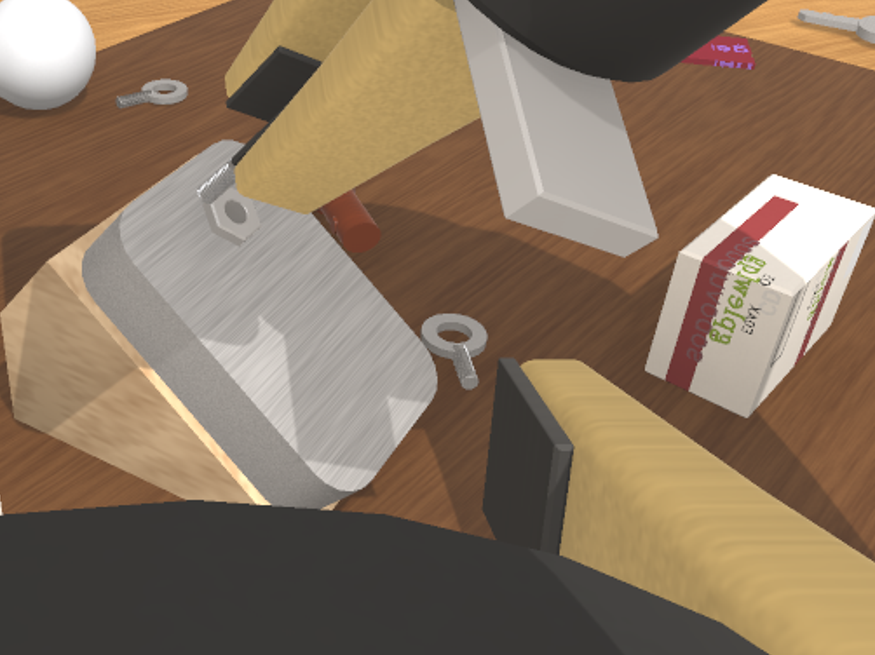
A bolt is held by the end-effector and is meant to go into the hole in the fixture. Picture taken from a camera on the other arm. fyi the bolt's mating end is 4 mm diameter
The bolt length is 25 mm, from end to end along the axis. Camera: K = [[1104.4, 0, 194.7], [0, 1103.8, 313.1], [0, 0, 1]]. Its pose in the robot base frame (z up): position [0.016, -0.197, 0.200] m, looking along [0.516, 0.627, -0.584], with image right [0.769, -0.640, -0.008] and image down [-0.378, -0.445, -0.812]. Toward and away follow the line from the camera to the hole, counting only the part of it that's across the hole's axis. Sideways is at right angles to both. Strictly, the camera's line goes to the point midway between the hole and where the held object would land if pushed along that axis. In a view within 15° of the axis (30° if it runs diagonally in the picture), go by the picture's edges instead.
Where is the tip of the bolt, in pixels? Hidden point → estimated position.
(204, 195)

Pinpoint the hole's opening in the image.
(236, 211)

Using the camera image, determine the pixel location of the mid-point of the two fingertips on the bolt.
(264, 145)

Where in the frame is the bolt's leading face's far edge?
(208, 191)

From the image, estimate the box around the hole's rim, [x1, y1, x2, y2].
[225, 200, 247, 223]

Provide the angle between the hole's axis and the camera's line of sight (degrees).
47°

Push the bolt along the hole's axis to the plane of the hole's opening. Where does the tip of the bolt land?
(198, 201)

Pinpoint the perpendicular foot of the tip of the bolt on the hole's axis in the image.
(242, 205)

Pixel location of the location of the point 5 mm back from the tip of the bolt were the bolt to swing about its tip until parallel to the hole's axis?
(218, 182)

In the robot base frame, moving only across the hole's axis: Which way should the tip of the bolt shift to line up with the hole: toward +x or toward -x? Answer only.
+x

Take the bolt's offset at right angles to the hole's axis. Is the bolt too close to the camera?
Yes.

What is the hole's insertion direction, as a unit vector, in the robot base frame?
[-0.18, 0.60, -0.78]

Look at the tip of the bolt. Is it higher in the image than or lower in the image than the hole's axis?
Higher

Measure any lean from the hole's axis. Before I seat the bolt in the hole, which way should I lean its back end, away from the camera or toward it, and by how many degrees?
Toward the camera, by 9 degrees.

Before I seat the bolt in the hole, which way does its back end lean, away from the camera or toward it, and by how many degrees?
Away from the camera, by 9 degrees.
